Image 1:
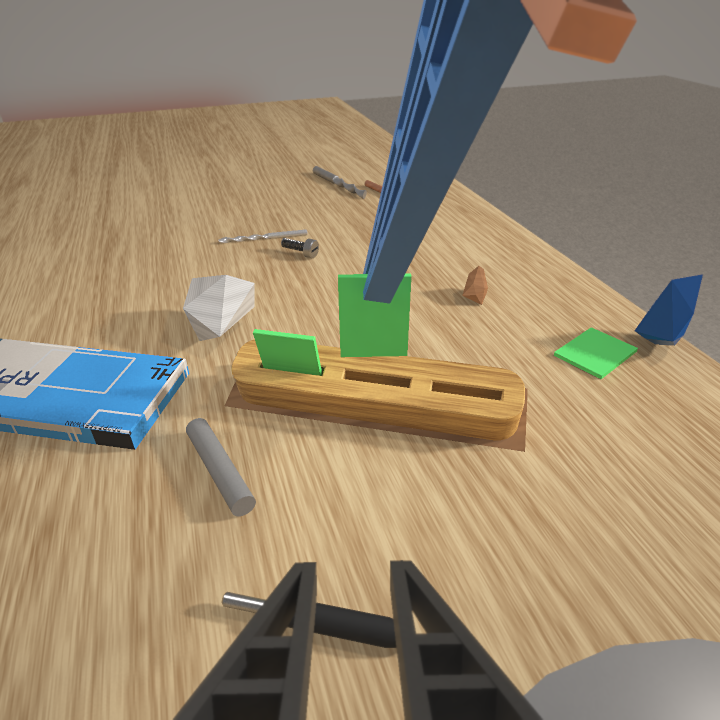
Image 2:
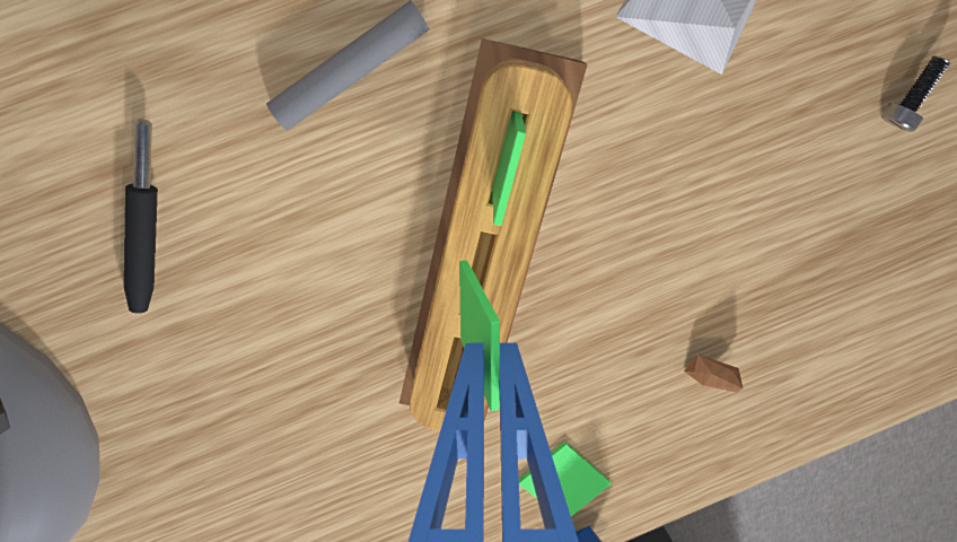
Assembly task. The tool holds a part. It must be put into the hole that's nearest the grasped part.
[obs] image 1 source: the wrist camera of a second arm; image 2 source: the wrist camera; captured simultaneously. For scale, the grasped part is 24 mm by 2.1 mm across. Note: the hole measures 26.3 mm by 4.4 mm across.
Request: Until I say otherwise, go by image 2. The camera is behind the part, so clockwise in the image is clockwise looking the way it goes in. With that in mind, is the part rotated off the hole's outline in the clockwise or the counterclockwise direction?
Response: It's rotated off in the counterclockwise direction.

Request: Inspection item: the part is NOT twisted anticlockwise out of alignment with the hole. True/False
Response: False

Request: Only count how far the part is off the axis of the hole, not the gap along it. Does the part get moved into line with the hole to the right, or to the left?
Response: right

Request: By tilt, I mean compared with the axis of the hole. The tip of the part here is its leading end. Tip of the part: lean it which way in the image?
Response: Right

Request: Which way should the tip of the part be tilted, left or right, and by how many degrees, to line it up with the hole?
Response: Right, 15 degrees

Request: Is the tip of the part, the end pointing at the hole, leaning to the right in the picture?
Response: No

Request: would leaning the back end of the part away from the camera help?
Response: no

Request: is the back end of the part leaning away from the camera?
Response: yes
